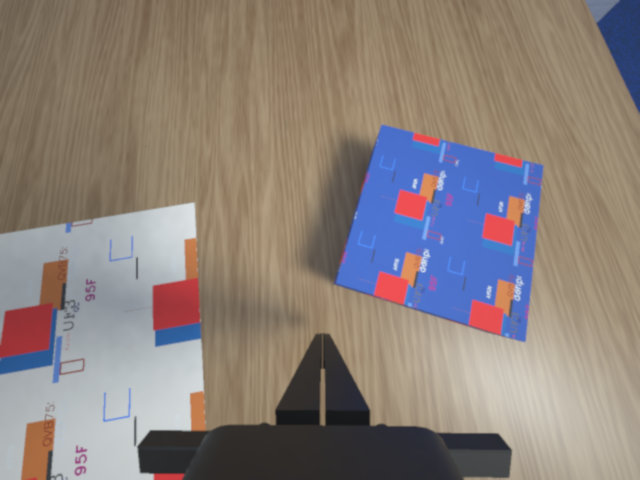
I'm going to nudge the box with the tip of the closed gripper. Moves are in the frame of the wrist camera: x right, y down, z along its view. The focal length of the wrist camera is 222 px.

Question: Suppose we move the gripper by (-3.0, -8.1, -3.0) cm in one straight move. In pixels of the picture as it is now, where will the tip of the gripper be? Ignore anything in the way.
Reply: (258, 190)

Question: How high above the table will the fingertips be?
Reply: 6.3 cm

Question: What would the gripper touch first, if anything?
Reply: Nothing
